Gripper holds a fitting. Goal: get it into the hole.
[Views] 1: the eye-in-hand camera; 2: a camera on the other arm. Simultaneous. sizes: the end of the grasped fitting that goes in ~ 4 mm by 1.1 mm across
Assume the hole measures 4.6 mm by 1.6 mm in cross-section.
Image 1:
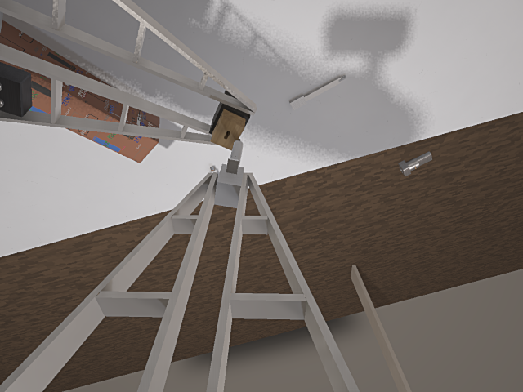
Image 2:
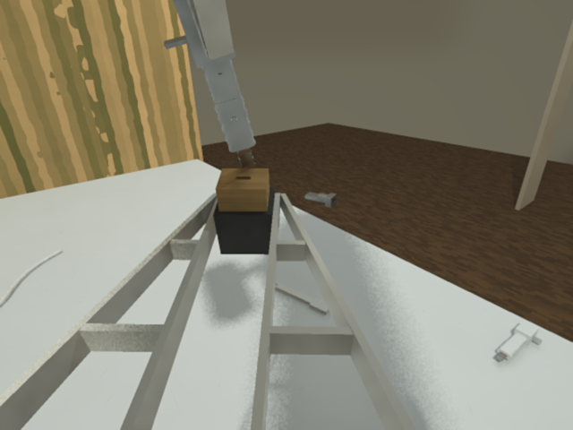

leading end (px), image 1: [239, 142]
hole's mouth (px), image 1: [227, 135]
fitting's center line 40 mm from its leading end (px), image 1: [228, 189]
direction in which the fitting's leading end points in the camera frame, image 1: [0.03, -0.55, 0.83]
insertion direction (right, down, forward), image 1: [0.02, -0.70, 0.71]
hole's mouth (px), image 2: [243, 178]
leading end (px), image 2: [248, 165]
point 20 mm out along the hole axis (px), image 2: [235, 108]
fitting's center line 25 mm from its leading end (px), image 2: [222, 82]
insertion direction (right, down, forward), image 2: [0.01, 0.78, 0.63]
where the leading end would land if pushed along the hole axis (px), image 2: [248, 166]
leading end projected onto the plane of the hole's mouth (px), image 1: [239, 142]

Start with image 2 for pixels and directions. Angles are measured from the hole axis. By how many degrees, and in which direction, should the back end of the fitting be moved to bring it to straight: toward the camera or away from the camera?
3.5°, away from the camera

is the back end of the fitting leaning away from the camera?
no

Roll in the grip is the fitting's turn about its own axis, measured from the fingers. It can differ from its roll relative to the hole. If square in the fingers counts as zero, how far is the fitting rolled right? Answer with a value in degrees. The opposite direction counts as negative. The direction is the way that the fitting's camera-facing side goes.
-11.4

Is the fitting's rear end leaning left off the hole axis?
yes

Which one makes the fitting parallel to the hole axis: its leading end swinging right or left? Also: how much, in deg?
left, 10.3°

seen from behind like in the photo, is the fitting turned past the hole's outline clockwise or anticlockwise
anticlockwise

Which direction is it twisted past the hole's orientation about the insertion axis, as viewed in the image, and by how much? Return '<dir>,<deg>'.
counterclockwise,17.2

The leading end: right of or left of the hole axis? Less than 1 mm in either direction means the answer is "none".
right

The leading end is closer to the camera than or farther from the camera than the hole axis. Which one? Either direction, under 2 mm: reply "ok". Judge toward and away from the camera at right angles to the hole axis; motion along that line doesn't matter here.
farther

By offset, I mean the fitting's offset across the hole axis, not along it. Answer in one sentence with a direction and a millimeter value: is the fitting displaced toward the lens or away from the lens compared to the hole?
It is displaced 6 mm away from the lens.

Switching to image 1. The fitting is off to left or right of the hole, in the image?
Right

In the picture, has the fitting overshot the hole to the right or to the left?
It has overshot to the right.
